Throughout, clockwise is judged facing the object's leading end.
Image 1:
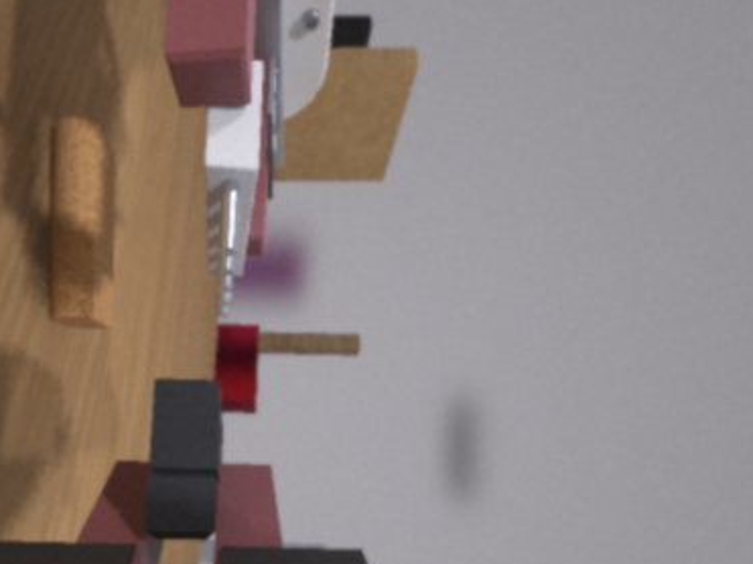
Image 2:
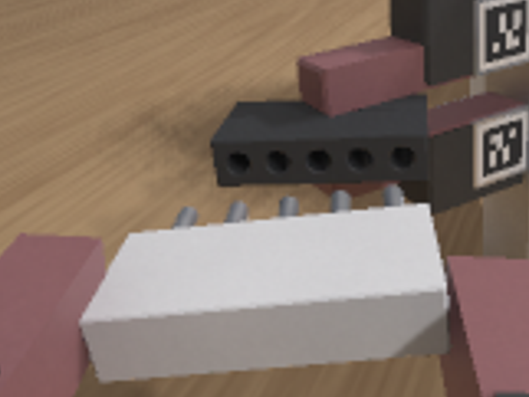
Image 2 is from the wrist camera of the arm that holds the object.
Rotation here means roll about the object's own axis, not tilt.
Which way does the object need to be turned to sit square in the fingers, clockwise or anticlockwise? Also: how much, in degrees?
Anticlockwise, 10°
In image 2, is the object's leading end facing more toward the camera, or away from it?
Away
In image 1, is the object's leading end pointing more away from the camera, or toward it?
Toward
